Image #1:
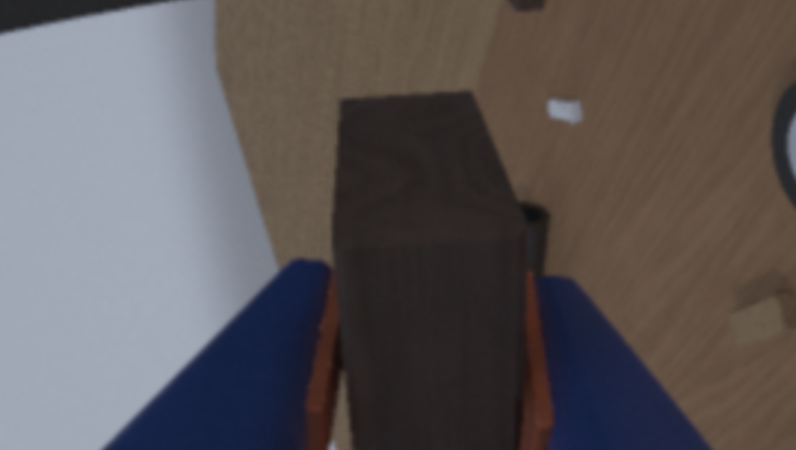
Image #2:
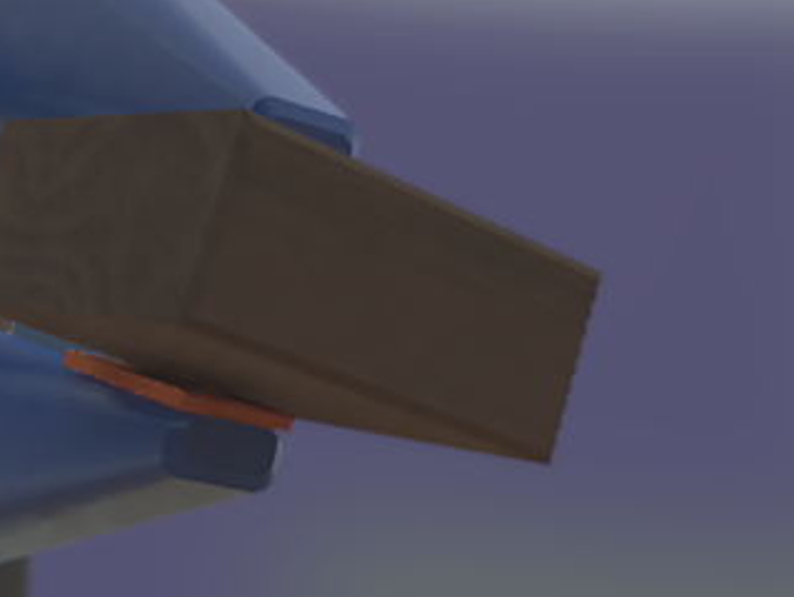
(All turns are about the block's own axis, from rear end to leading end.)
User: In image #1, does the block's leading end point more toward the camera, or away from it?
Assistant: away
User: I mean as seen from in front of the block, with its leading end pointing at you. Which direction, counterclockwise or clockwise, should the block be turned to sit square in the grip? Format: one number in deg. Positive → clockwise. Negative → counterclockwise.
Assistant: -6
